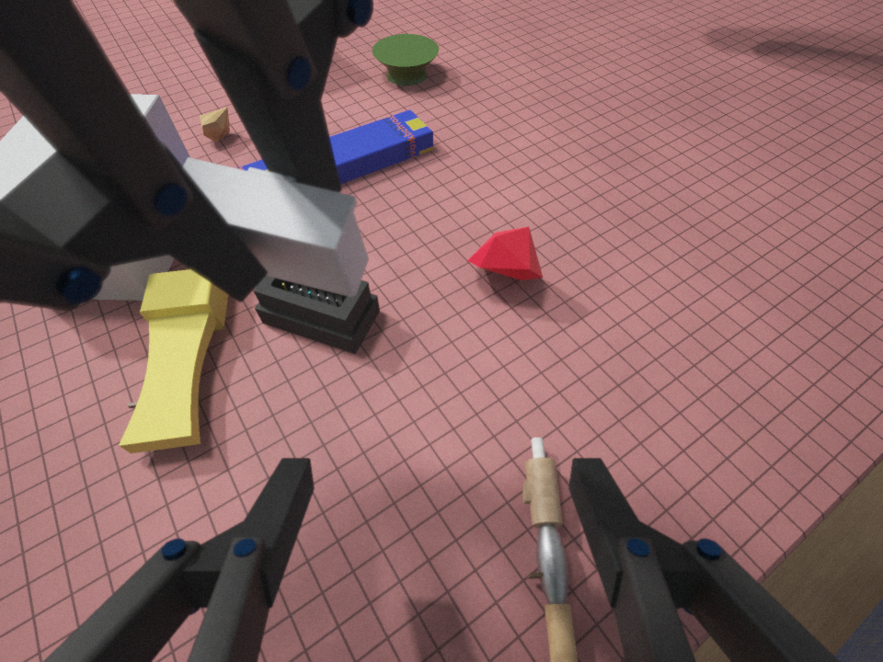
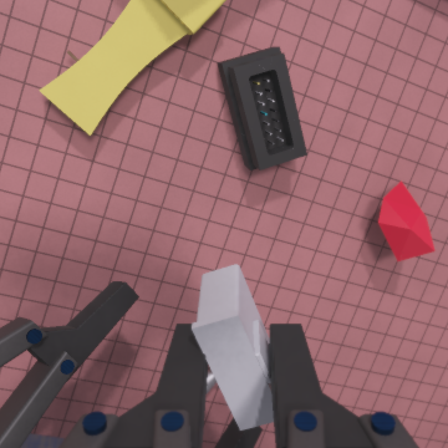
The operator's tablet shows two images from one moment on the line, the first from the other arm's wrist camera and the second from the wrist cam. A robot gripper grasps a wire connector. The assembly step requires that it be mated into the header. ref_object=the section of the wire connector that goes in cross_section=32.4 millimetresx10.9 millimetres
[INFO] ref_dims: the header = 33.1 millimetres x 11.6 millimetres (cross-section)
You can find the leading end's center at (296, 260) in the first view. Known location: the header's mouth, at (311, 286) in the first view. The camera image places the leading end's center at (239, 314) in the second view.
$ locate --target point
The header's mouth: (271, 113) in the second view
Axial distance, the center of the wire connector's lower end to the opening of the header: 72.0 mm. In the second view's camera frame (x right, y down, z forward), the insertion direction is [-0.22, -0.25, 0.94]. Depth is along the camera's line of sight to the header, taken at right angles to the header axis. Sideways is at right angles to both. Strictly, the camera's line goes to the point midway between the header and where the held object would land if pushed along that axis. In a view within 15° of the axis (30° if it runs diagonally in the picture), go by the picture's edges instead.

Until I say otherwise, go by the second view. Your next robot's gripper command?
Swing the wire connector's tail end 13° right and 9° toward the top of the picture, pivoting on its leading end. Roll it 5° clockwise, as seen from its tail end. Move the wire connector 30.1 mm right and 47.4 mm toward the top of the picture. Then push it straight in.

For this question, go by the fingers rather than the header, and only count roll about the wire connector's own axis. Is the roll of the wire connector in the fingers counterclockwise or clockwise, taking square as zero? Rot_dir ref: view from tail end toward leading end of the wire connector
Counterclockwise
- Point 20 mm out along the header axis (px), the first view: (299, 252)
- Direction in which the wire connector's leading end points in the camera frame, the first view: [0.01, 0.32, 0.95]
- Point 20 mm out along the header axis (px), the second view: (287, 119)
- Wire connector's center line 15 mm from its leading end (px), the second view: (239, 351)
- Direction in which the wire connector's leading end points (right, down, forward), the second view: [0.00, -0.39, 0.92]
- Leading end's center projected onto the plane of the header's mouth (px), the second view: (199, 230)
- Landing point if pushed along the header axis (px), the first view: (347, 399)

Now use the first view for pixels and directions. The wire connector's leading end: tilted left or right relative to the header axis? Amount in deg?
7° right

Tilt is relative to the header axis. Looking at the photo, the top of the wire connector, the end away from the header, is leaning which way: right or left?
left
